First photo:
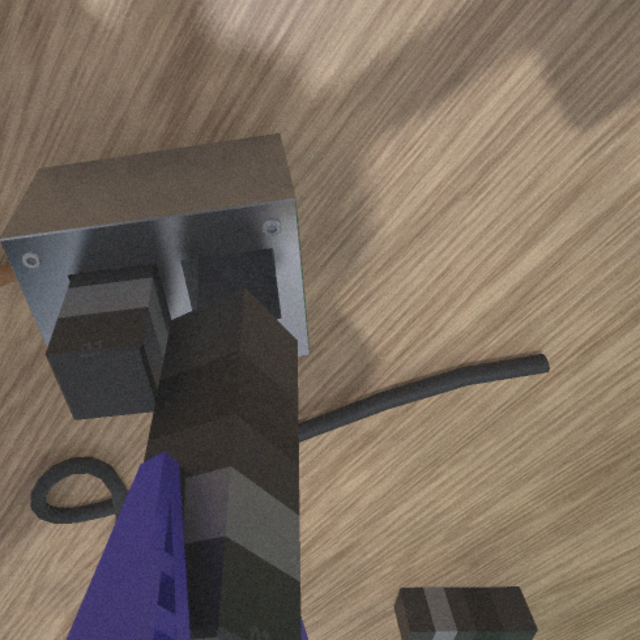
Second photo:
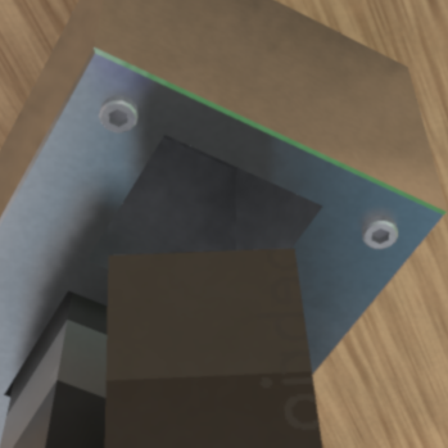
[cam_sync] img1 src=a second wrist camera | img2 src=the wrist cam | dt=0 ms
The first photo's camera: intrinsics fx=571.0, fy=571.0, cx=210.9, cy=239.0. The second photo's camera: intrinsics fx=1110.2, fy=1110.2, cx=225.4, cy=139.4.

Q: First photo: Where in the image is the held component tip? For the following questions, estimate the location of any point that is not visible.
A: [234, 326]
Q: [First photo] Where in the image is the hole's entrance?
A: [232, 290]
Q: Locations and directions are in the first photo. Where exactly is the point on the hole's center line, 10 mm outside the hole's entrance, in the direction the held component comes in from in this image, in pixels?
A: [234, 321]
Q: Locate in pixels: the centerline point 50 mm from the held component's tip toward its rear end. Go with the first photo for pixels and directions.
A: [209, 611]
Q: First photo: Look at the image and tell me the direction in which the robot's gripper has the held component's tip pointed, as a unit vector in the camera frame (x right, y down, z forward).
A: [0.10, -0.67, 0.73]
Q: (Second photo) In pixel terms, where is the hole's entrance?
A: [202, 233]
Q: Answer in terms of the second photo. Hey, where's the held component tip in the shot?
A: [201, 303]
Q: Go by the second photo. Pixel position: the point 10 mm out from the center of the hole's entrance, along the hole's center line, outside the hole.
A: [201, 293]
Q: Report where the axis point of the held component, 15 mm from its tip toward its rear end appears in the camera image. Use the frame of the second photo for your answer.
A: [209, 430]
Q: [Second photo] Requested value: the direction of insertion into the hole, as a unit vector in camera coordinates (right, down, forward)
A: [0.00, -0.55, 0.83]
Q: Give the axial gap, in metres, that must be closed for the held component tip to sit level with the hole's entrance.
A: 0.0116 m
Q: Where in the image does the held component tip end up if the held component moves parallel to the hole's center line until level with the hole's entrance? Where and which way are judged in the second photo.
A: [203, 233]
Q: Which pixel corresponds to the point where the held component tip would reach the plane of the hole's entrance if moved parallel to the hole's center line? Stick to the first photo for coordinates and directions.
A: [233, 290]
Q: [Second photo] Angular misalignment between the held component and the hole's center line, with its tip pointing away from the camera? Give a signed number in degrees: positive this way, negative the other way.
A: -10
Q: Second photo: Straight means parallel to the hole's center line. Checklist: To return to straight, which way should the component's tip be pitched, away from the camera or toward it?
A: The tip should be pitched 10° away from the camera.
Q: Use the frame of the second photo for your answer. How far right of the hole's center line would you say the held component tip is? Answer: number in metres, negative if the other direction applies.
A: 0.0001
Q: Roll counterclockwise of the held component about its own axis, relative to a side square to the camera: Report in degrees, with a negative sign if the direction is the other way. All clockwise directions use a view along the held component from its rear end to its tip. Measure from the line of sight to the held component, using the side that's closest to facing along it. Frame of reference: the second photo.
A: -2
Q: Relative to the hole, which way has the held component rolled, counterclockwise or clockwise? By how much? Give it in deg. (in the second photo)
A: counterclockwise, 28°
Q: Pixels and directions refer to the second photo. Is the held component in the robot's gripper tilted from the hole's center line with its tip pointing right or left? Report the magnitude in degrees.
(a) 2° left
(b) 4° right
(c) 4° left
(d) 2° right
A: c
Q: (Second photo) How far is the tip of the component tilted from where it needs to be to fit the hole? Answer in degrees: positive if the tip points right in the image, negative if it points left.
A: -4°
